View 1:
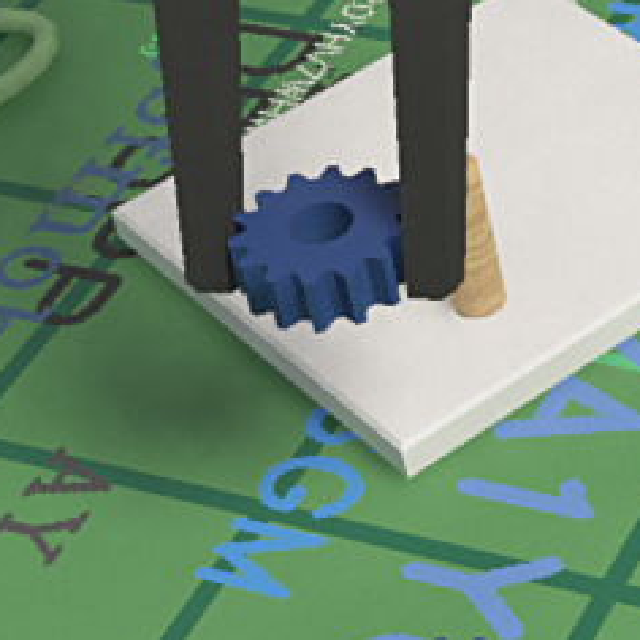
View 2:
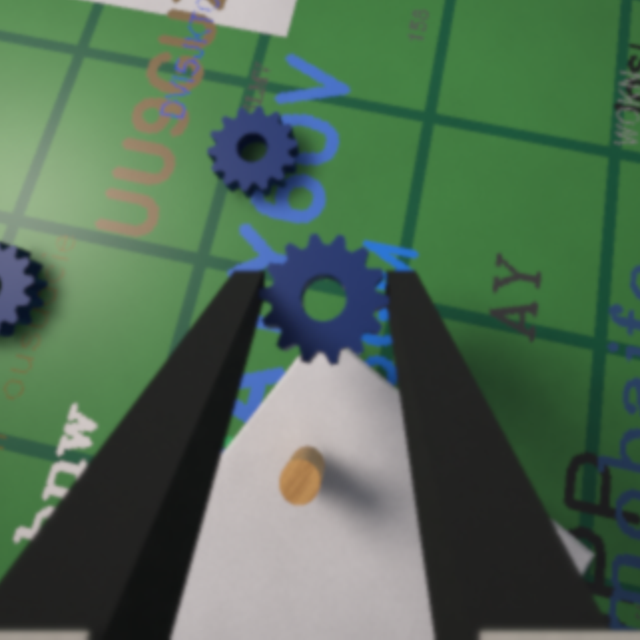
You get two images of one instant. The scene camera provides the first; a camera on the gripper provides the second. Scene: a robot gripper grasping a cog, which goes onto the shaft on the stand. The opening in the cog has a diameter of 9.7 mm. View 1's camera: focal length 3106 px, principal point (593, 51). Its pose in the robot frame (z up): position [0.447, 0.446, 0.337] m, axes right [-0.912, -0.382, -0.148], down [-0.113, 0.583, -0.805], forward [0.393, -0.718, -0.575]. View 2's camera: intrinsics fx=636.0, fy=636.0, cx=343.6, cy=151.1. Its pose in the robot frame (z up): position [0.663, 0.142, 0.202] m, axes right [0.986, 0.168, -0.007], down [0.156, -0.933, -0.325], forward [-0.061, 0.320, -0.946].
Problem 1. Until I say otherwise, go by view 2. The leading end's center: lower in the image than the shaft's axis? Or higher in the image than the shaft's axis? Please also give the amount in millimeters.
37.7 mm higher
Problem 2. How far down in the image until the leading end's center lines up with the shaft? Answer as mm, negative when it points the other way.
37.7
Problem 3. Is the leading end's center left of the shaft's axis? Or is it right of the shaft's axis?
right
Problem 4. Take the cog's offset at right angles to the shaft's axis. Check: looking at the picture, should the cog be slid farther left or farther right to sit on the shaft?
Farther left
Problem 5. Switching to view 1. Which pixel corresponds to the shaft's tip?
(449, 168)
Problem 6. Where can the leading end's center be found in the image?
(332, 271)
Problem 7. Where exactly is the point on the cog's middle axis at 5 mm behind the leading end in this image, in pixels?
(326, 244)
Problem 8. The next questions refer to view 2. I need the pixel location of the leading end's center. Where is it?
(325, 301)
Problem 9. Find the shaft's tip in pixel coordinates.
(299, 482)
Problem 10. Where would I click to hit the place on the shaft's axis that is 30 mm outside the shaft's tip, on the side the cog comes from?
(286, 511)
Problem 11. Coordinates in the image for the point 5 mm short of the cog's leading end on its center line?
(324, 299)
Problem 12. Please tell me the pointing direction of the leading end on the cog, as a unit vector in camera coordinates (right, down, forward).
[0.02, 0.33, 0.95]
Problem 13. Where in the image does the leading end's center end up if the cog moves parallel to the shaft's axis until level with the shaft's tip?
(326, 306)
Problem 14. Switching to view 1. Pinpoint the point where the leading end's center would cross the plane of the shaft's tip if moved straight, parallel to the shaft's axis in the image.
(346, 326)
